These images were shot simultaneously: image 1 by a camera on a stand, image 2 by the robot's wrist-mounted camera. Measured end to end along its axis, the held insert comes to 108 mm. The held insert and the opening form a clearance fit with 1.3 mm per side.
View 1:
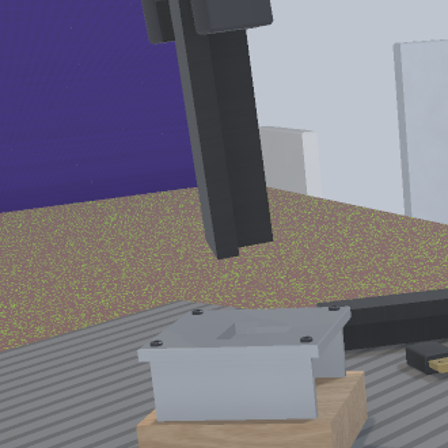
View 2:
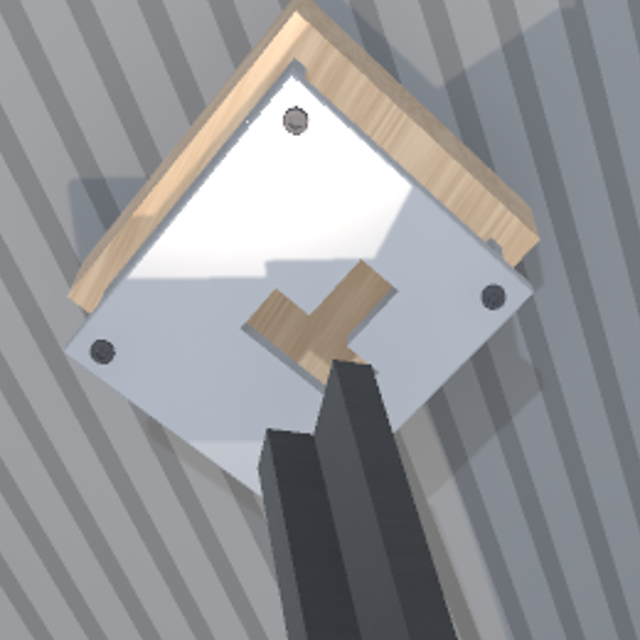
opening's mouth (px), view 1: [257, 330]
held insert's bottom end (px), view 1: [241, 244]
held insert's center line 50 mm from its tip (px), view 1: [223, 115]
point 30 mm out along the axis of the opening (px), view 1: [249, 254]
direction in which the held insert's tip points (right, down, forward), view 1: [0.06, 0.90, 0.42]
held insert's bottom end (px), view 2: [336, 420]
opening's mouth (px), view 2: [335, 323]
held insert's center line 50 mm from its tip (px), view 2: [385, 607]
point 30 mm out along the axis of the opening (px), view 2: [332, 392]
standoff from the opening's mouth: 35 mm
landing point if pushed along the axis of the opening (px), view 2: [339, 338]
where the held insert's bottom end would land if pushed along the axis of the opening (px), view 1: [250, 331]

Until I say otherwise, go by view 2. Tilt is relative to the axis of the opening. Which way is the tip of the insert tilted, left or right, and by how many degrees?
Left, 9 degrees

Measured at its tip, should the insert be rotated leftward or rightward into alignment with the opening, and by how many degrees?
Rightward, 9°

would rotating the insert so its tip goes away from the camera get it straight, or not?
yes

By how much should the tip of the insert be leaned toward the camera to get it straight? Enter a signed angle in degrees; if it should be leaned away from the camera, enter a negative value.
-6°

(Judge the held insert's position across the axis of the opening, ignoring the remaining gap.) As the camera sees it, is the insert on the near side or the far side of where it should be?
the far side

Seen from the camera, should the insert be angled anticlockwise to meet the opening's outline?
No

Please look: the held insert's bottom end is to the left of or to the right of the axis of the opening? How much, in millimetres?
right, 1 mm

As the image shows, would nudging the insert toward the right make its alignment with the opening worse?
Yes

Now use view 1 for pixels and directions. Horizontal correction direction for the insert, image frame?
right

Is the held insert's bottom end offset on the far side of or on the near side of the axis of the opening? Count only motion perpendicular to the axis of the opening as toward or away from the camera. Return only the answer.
near side

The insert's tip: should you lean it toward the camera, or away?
toward

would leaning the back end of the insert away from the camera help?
yes
